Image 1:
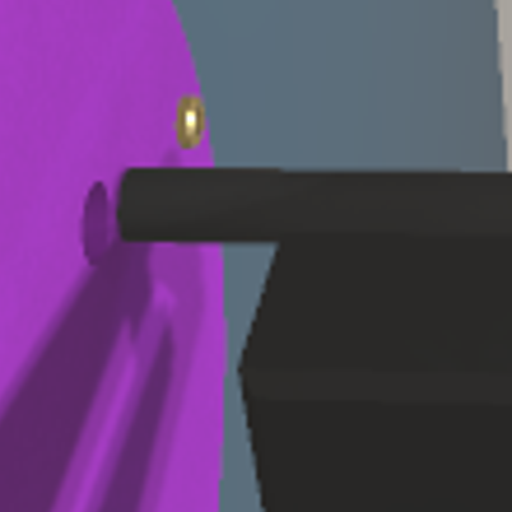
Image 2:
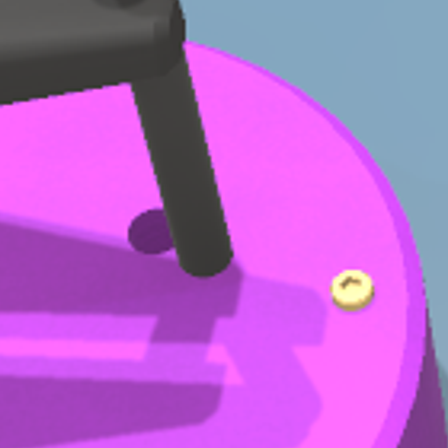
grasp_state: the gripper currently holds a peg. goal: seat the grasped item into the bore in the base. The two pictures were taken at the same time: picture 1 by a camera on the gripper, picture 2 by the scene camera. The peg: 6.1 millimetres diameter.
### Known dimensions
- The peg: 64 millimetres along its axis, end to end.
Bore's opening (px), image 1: (96, 223)
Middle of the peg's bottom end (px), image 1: (127, 204)
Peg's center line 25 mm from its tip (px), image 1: (431, 208)
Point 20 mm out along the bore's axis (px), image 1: (350, 223)
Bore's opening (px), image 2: (156, 231)
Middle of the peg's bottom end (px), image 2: (205, 254)
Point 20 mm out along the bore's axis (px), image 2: (123, 119)
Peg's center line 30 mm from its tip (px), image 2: (163, 91)
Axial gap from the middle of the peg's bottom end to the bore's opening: 0.3 mm
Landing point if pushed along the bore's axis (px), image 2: (205, 256)
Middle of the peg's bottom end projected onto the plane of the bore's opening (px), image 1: (124, 204)
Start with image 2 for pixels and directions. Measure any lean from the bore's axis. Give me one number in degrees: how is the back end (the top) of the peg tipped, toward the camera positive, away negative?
+2.5°
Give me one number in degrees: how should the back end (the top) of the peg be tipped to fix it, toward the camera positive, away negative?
-2.5°
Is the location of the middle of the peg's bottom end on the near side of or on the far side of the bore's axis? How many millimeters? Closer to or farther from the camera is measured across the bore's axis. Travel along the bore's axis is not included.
Near side, 5.3 mm
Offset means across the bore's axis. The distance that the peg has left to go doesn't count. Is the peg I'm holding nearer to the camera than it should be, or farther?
It's nearer than it should be.
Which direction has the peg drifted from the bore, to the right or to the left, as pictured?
It has drifted to the right.
